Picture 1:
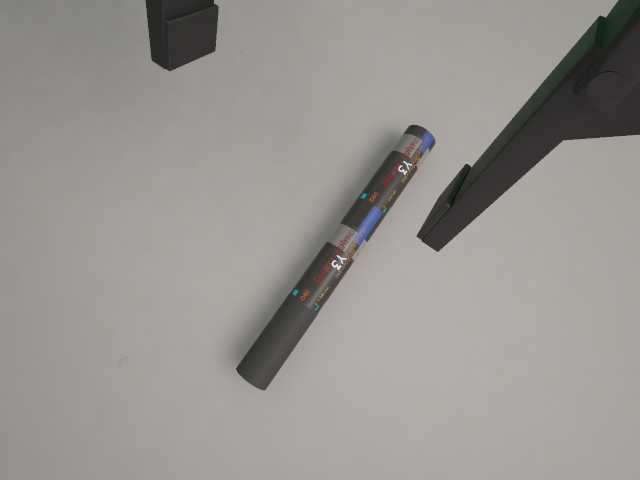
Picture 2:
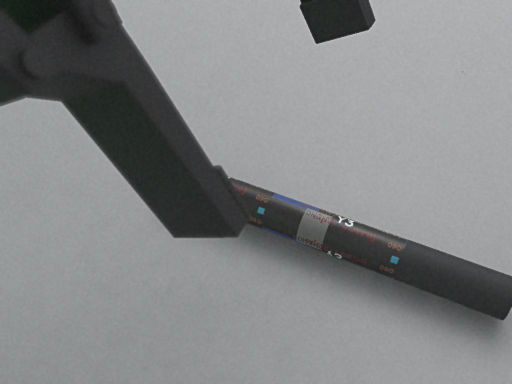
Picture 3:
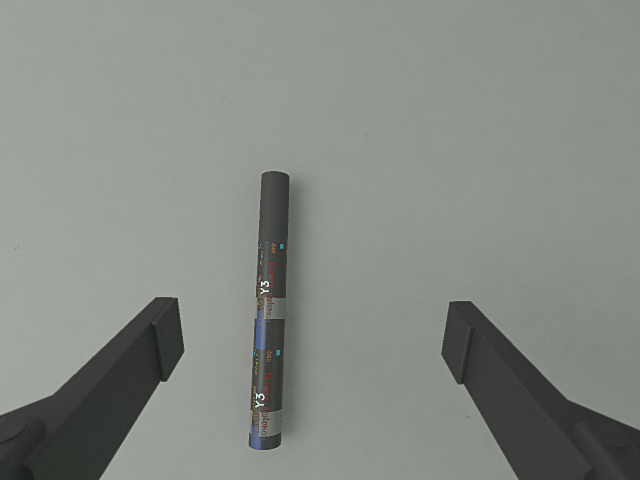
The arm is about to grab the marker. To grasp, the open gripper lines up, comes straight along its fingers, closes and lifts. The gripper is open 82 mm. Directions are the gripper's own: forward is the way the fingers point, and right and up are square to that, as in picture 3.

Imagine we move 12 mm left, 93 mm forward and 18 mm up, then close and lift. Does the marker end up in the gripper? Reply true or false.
true

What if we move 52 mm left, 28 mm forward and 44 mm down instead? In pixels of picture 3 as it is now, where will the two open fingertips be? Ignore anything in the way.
[95, 376] and [287, 378]

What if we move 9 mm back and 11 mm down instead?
[173, 375] and [450, 378]

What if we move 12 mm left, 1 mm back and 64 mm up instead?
[104, 103] and [434, 110]

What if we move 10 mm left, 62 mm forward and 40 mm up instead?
[202, 169] and [385, 173]

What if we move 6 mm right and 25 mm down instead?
[207, 390] and [450, 393]

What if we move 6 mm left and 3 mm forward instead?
[167, 319] and [423, 322]

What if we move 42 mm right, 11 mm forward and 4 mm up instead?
[317, 296] and [555, 299]
